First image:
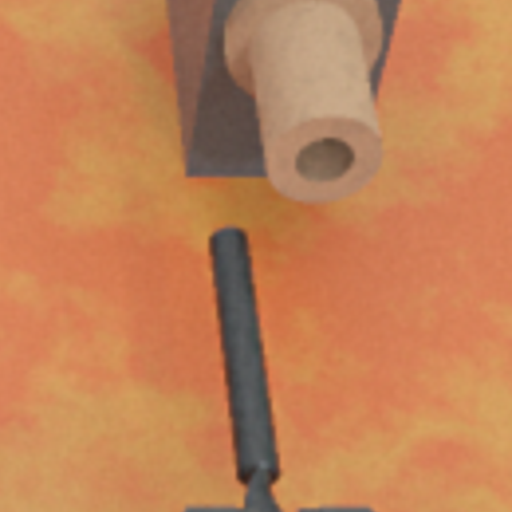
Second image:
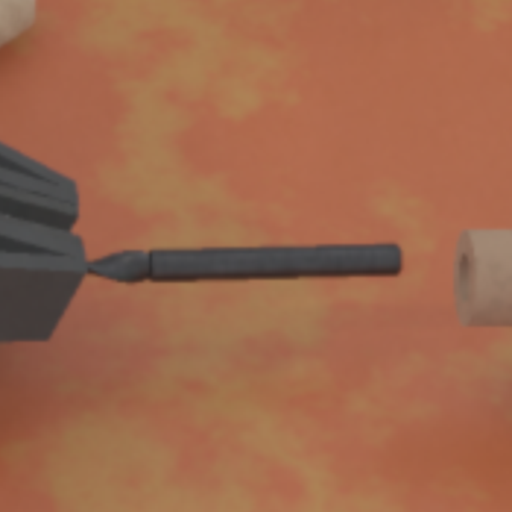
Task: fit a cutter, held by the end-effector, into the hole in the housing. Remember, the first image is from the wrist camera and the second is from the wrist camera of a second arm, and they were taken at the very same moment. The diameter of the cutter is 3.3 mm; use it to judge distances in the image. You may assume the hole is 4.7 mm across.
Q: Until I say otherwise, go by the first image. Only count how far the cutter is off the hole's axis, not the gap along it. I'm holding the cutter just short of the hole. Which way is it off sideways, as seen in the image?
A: Left.
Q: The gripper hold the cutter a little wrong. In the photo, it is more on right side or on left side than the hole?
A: Left side
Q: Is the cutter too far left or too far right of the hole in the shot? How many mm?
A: Left, 8.5 mm
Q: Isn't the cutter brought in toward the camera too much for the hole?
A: No
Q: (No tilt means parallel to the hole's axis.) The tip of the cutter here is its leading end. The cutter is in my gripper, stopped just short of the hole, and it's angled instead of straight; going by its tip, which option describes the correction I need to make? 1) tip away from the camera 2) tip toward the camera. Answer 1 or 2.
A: 1
